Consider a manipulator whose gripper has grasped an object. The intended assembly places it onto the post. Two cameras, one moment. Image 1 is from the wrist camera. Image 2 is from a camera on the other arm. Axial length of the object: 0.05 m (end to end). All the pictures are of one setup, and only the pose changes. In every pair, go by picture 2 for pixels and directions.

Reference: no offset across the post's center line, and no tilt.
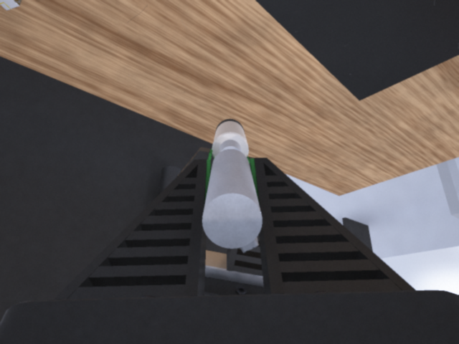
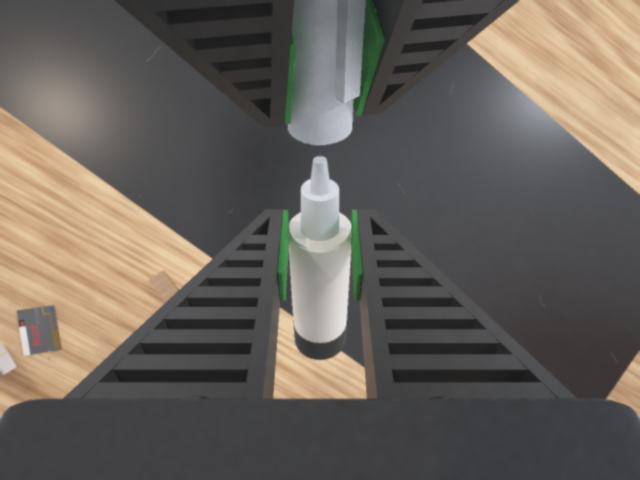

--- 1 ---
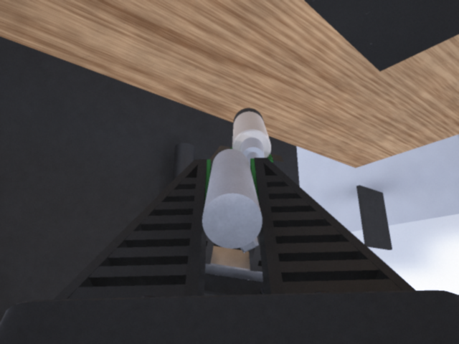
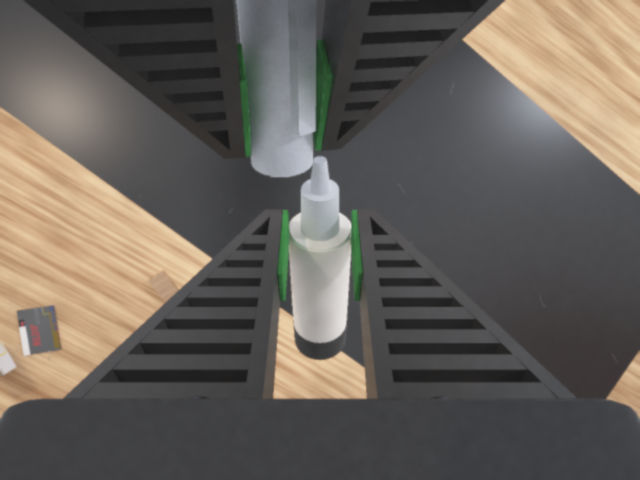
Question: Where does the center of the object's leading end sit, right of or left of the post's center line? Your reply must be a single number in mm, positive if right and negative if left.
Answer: -8.5
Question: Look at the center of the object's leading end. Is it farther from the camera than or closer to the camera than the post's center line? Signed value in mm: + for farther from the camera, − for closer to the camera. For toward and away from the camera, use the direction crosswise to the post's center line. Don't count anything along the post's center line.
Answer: -1.5
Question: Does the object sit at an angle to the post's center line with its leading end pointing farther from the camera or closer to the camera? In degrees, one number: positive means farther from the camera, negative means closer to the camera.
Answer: -5.5
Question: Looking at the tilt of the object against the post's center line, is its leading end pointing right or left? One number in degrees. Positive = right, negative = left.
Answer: -0.9

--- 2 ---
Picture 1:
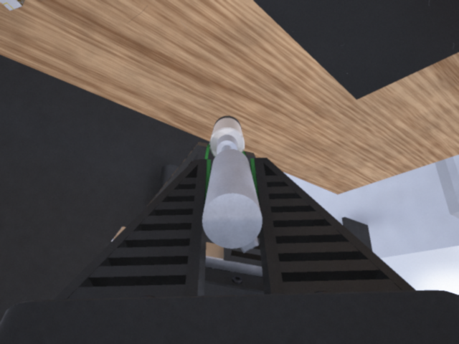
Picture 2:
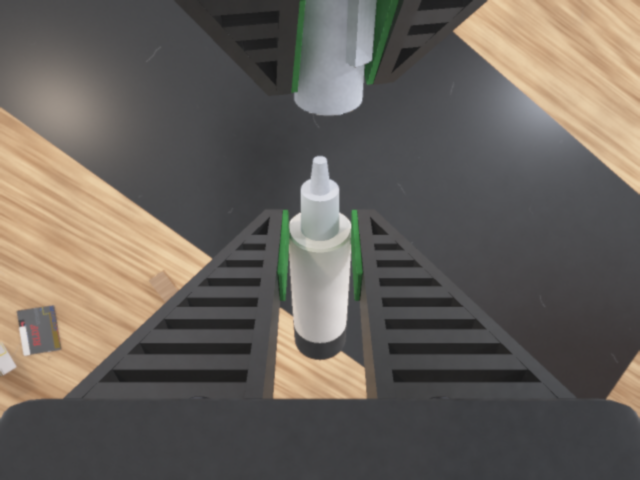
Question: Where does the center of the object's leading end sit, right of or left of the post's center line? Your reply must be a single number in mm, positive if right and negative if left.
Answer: 1.7
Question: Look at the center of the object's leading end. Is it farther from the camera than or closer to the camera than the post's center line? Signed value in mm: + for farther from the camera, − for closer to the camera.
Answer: -0.7
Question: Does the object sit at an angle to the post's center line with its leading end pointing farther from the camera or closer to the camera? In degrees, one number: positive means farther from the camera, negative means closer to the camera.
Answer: 0.0
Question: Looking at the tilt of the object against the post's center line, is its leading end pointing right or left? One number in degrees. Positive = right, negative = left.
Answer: 0.0
